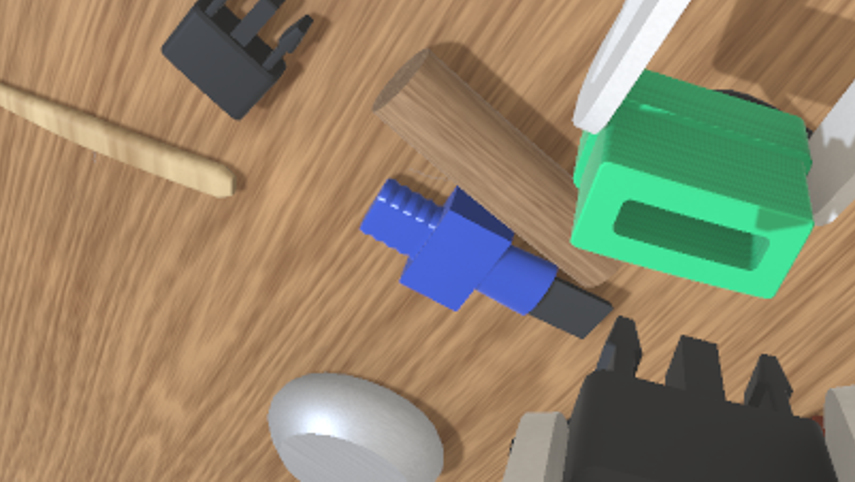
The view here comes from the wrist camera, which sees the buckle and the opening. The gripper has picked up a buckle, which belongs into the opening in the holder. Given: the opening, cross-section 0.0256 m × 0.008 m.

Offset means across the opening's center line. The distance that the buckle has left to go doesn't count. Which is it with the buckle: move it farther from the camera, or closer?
Move it farther from the camera, 6 mm.
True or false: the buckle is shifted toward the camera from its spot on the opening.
True
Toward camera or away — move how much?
6 mm away from the camera.
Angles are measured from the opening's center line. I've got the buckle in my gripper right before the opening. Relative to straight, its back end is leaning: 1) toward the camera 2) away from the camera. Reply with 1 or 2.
1
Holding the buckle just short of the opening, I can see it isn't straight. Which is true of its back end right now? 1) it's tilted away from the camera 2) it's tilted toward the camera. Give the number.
2
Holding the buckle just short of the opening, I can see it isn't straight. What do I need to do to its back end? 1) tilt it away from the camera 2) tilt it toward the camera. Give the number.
1
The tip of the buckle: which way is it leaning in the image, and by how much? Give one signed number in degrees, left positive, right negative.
3°
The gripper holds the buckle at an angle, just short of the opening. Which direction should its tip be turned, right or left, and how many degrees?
Right, 3 degrees
